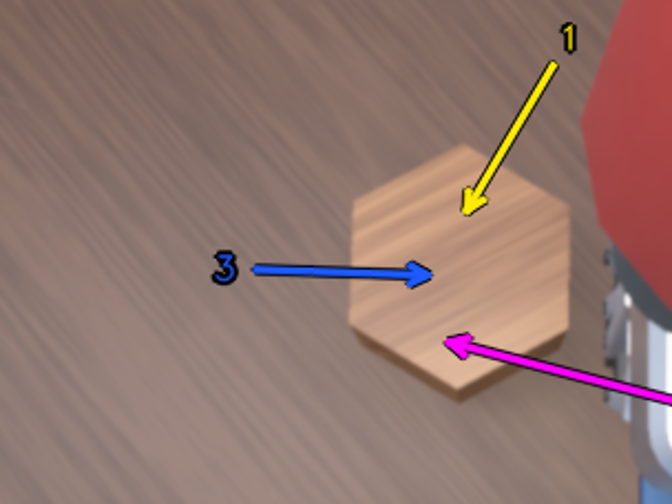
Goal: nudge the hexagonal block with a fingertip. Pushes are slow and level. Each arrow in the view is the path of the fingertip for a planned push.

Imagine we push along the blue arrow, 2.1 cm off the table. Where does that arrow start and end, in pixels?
From [256, 269] to [428, 275]

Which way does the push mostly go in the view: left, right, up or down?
right

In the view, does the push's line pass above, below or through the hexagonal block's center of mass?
Through it

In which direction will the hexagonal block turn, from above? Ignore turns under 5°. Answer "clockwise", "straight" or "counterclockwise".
straight
